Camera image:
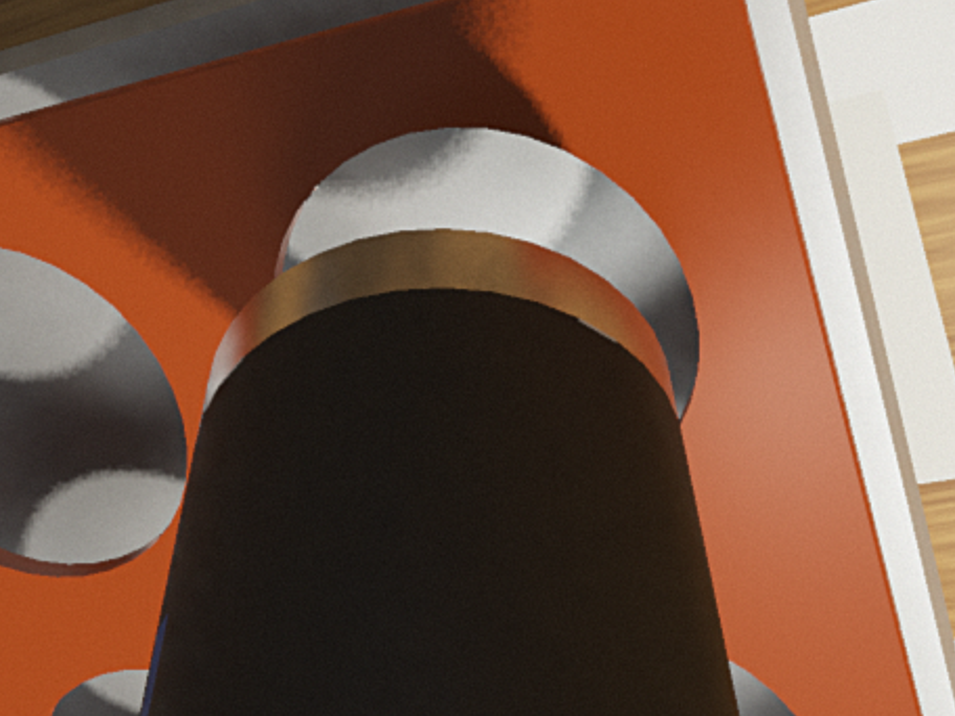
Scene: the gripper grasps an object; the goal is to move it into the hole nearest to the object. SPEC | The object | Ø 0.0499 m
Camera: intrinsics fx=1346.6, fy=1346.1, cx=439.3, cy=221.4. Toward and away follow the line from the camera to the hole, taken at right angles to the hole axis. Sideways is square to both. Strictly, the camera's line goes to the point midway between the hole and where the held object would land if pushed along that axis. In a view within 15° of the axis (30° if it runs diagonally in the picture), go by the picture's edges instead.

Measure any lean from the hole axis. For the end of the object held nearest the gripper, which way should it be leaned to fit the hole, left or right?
left
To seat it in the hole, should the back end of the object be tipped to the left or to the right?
left
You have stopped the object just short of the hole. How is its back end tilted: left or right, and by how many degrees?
Right, 18°
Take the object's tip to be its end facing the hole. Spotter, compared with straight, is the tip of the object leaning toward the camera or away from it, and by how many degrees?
Toward the camera, 6°
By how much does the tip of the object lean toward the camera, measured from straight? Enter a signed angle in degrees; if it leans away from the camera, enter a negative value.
6°
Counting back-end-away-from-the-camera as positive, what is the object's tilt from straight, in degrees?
6 degrees
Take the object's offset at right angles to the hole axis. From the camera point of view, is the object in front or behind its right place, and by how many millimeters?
In front, 3.7 mm
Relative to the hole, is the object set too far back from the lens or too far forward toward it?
Too far forward toward the lens, 3.7 mm.
